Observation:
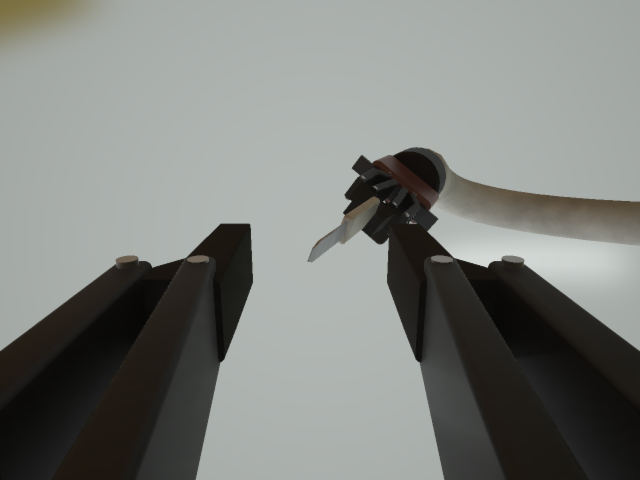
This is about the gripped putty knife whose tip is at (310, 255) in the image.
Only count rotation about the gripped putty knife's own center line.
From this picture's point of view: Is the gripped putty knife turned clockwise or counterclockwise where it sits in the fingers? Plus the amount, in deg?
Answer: 15 degrees counterclockwise
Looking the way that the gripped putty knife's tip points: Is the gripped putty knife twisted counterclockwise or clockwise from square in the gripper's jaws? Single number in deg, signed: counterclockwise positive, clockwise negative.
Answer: -15
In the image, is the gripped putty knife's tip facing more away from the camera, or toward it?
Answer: Toward
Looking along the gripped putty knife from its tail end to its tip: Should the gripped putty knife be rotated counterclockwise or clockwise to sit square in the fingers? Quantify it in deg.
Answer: 15 degrees counterclockwise
